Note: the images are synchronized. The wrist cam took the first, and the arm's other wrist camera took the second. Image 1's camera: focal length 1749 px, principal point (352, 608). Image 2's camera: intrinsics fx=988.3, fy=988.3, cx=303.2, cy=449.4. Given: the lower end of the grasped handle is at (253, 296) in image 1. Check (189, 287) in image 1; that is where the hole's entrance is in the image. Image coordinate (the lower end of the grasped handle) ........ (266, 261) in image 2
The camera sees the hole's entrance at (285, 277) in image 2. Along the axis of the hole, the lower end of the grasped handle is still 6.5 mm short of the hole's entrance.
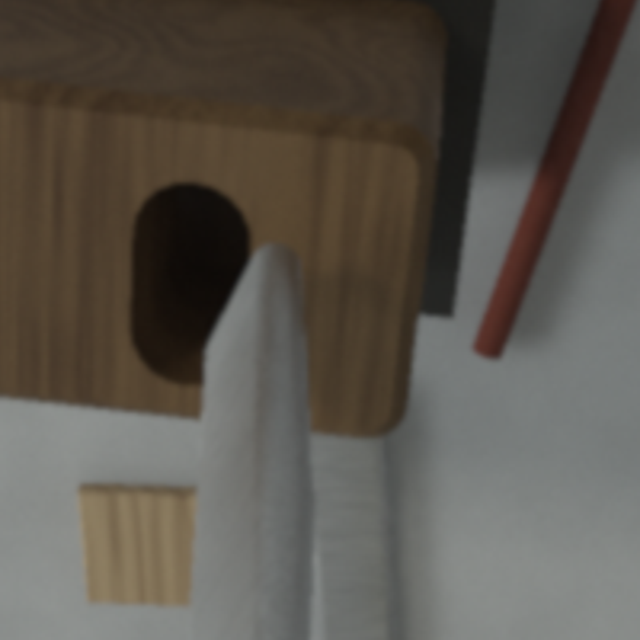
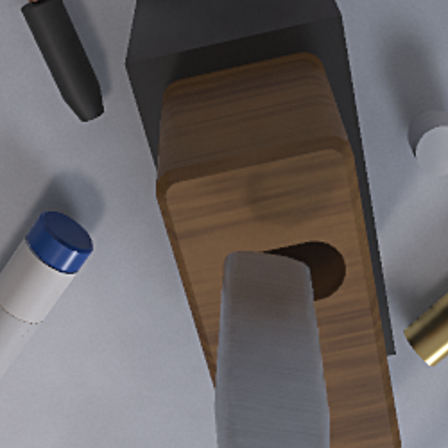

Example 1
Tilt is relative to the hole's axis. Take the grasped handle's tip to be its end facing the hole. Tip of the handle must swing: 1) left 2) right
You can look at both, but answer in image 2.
1
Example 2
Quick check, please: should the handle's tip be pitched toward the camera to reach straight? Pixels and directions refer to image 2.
Yes
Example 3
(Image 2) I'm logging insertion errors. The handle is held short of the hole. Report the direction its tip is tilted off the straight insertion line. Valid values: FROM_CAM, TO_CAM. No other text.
FROM_CAM
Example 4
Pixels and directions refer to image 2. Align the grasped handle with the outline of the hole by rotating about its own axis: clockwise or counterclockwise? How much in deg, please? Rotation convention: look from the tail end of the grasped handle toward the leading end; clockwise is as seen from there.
counterclockwise, 22°
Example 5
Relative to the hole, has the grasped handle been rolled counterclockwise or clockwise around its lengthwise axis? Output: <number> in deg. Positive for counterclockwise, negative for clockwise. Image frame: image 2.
-22
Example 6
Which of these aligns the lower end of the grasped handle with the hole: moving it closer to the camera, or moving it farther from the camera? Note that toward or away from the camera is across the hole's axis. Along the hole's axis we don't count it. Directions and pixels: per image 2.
farther
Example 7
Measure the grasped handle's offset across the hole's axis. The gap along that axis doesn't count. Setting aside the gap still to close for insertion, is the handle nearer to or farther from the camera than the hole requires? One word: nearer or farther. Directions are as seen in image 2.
nearer
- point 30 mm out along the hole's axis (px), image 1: (143, 410)
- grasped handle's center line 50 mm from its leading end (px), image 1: (251, 534)
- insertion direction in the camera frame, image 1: [0.06, -0.54, 0.84]
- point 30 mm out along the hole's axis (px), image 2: (299, 361)
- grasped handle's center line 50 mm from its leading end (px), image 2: (271, 392)
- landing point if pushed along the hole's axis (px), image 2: (264, 245)
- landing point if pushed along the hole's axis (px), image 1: (260, 273)
